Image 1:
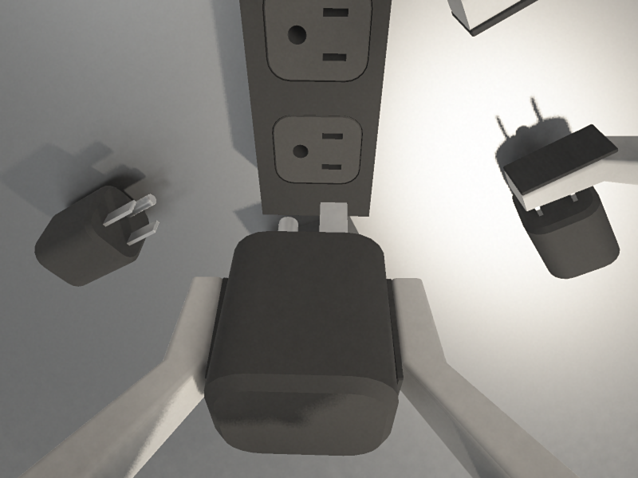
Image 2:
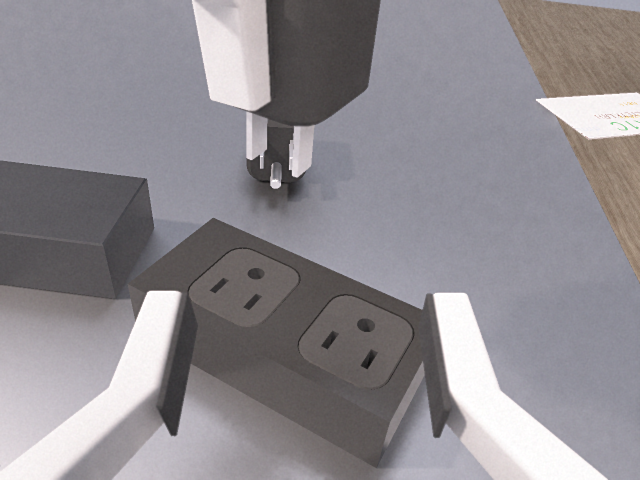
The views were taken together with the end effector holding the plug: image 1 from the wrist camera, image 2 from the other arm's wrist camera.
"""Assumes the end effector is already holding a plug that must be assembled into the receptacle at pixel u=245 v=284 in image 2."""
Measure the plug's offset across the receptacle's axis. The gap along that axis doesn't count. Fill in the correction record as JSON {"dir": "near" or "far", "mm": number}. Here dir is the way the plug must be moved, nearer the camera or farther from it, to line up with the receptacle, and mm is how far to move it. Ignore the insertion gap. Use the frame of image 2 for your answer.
{"dir": "far", "mm": 8.0}
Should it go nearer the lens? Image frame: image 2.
No
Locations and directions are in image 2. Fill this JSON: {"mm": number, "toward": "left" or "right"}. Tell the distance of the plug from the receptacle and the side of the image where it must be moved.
{"mm": 11.6, "toward": "left"}
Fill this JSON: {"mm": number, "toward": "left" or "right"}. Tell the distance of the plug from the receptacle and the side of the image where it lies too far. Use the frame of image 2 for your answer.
{"mm": 11.6, "toward": "right"}
